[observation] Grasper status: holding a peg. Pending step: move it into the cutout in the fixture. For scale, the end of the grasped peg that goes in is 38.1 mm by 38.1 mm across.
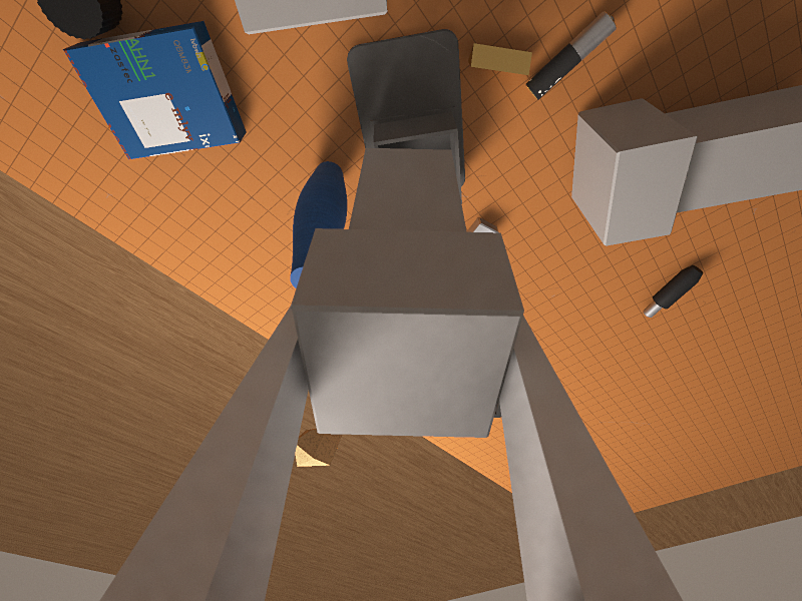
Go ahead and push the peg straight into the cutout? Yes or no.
No. Swing the peg's tail end 3° to the right, pivoting on its leading end. Twist it 10° anticlockwise, as seen from its tail end. Shift the peg 7.2 mm to the right and 6.7 mm away from the viewer. Then slide it straight in.
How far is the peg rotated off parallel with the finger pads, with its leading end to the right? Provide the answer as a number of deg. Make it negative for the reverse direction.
-1
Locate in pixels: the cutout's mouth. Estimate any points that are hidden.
(420, 175)
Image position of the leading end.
(407, 188)
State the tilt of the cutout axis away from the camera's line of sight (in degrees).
26°
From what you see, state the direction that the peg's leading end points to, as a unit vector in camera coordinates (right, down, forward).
[0.02, -0.66, 0.75]
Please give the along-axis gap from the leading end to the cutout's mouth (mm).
26.0 mm
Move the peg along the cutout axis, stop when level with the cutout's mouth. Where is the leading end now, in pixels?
(405, 164)
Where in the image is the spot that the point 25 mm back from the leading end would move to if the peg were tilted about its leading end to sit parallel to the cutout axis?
(409, 216)
